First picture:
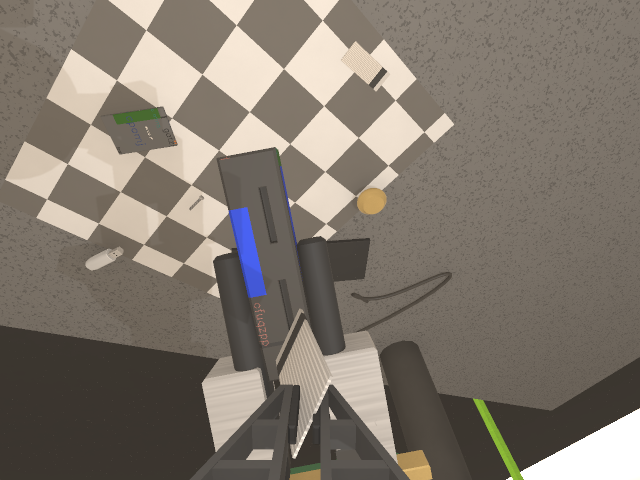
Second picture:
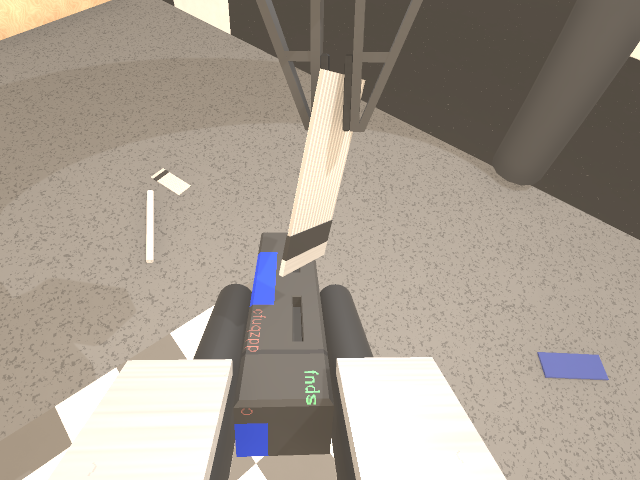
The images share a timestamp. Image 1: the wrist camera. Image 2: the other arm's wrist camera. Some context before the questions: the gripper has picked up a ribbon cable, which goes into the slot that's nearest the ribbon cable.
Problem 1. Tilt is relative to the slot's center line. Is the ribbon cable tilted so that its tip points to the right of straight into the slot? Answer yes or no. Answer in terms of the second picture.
no
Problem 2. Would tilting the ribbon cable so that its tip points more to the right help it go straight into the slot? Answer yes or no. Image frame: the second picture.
yes
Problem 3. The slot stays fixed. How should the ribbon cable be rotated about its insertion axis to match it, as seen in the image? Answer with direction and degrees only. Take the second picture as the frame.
counterclockwise 36 degrees
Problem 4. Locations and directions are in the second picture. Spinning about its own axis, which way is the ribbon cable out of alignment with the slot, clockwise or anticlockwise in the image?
It's out clockwise.
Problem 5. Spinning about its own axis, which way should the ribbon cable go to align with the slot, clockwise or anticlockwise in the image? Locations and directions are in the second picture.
It should go anticlockwise.
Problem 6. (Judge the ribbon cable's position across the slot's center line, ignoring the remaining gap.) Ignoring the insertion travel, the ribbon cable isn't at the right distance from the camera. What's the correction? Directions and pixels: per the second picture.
Move it farther from the camera.
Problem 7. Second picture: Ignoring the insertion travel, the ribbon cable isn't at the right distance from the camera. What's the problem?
It's too close to the camera.
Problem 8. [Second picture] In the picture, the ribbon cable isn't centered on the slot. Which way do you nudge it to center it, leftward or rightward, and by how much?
Leftward, 1 mm
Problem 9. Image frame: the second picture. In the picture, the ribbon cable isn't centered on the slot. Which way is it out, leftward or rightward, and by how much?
Rightward, 1 mm
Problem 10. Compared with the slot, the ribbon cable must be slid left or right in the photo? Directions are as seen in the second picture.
Left
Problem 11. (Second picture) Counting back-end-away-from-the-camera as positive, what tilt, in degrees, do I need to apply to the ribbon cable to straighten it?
-2 degrees
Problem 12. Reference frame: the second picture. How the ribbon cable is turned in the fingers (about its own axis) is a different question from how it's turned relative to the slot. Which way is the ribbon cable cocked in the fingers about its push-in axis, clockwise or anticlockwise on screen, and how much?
clockwise, 25°
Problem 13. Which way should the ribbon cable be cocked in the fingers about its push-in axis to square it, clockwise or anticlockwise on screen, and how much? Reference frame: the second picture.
anticlockwise, 25°
